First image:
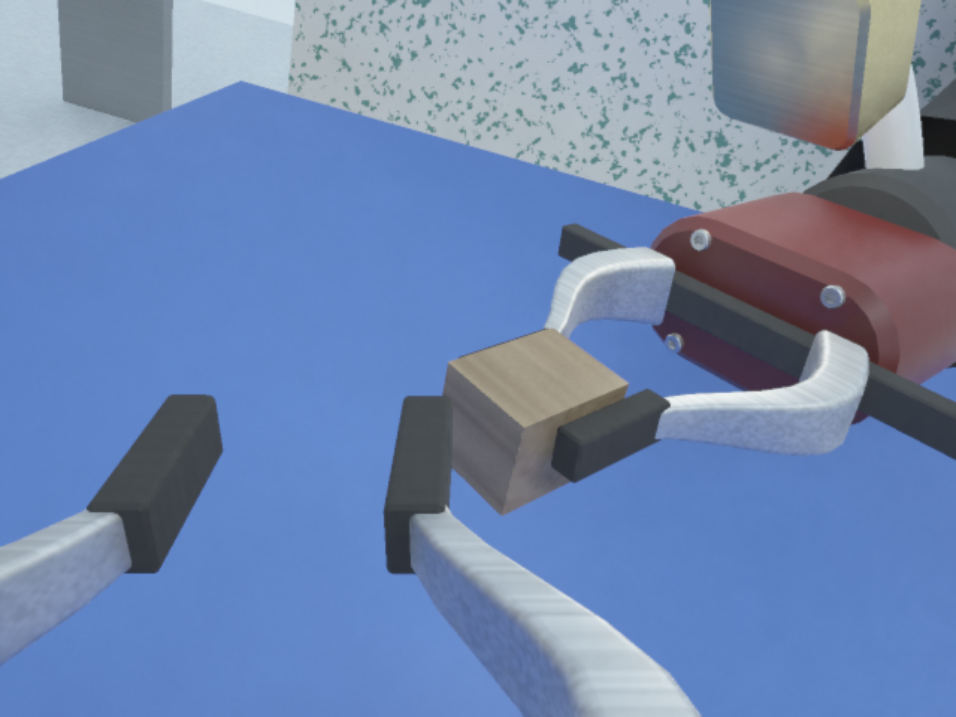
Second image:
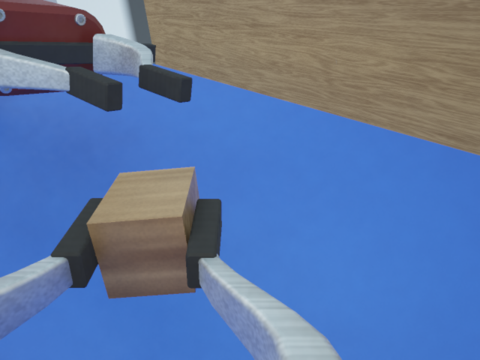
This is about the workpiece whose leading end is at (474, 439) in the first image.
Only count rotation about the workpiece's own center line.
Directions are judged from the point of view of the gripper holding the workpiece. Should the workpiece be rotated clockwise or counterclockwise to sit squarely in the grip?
Clockwise

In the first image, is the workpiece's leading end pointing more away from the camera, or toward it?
Toward
